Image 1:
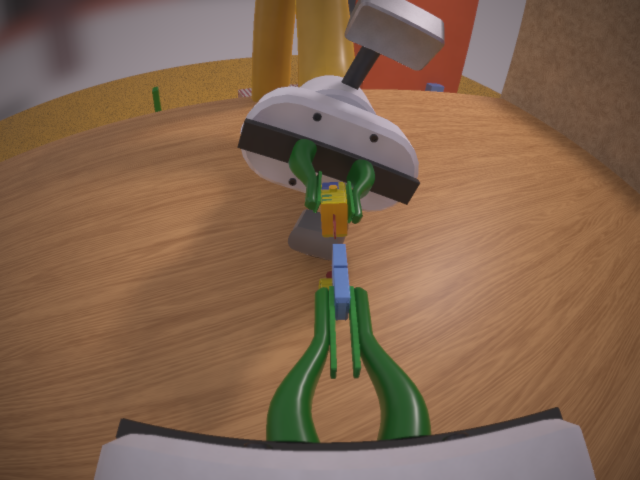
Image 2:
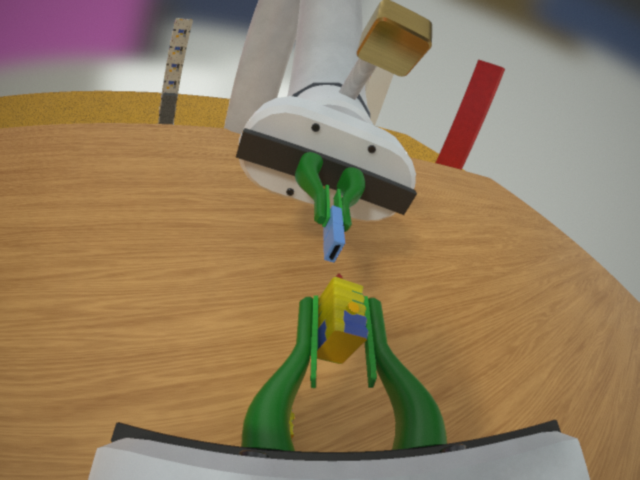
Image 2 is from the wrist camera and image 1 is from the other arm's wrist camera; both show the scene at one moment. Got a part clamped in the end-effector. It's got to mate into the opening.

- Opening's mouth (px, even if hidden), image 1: (338, 254)
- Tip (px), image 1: (335, 235)
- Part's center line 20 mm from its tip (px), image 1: (333, 208)
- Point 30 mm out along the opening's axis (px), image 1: (335, 209)
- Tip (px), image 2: (336, 276)
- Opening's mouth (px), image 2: (334, 252)
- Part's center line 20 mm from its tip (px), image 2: (337, 320)
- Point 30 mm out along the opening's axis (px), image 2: (337, 312)
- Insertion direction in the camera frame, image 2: [0.00, -0.62, 0.79]
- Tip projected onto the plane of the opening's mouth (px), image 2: (335, 254)
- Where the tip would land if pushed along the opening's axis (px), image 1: (336, 256)
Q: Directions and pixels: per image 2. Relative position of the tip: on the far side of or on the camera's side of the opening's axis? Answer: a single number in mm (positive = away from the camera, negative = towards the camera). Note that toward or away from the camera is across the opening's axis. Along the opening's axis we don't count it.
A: +1.2
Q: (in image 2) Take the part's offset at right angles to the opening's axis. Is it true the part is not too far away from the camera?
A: No
